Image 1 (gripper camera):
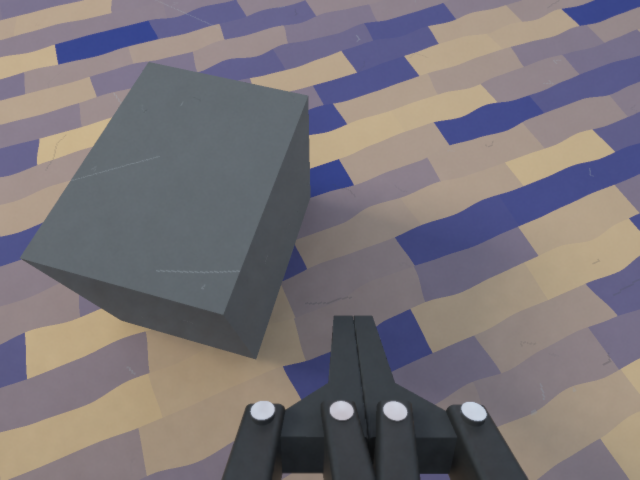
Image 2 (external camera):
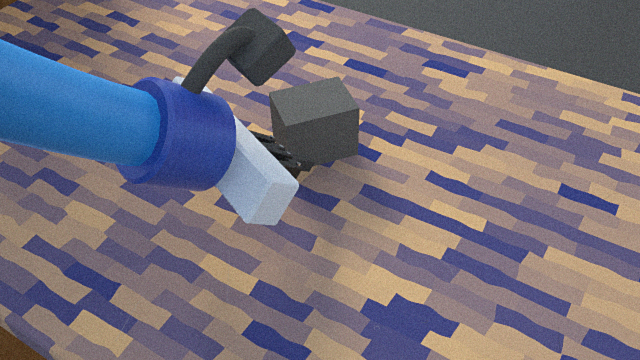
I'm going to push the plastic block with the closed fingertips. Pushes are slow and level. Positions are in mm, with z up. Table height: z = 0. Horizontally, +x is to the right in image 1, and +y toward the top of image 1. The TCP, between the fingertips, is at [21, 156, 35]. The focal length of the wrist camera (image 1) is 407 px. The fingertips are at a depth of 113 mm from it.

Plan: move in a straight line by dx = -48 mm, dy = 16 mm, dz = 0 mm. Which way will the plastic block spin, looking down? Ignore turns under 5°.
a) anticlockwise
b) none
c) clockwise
c
